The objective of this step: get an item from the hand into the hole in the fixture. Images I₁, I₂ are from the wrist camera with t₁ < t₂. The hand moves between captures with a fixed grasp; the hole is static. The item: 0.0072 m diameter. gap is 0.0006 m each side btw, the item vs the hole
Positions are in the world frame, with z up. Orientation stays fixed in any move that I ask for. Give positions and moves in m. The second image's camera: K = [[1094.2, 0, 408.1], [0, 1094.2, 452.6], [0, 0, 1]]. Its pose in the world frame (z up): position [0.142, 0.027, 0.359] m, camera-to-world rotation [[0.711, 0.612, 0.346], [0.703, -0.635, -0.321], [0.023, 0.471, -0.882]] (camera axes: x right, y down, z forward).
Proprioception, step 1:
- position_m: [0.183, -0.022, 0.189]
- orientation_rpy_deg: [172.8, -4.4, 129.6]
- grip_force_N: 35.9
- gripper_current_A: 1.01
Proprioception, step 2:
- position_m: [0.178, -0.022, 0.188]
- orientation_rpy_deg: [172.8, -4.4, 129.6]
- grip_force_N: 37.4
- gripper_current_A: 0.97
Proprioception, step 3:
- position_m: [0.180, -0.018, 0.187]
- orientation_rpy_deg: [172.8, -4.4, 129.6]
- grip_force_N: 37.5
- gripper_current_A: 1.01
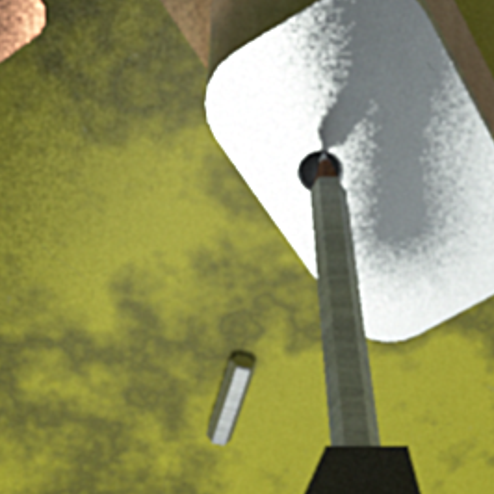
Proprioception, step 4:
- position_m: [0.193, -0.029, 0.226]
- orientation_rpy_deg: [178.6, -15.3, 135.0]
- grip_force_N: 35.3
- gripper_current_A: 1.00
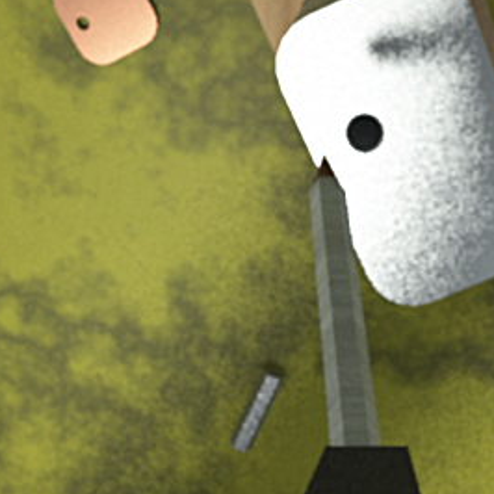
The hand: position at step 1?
[0.183, -0.022, 0.189]
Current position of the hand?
[0.193, -0.029, 0.226]
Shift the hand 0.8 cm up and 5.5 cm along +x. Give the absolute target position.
[0.248, -0.029, 0.234]
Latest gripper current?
1.00 A
